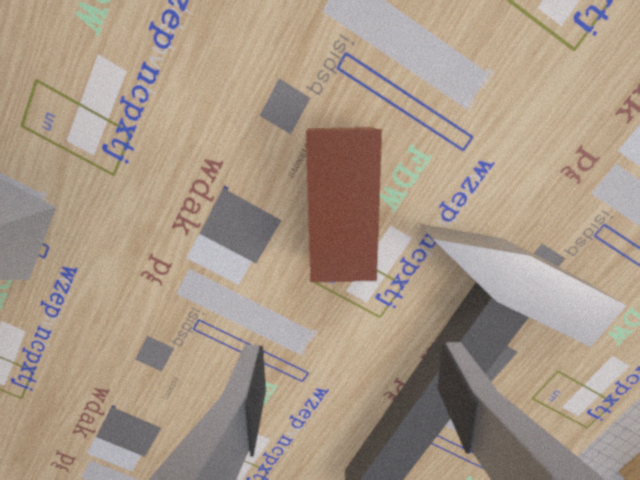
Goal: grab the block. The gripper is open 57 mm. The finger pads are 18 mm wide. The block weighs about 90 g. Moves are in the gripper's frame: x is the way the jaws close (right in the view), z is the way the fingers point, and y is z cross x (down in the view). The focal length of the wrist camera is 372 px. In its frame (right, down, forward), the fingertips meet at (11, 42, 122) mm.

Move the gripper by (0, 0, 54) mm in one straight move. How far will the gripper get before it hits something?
All the way
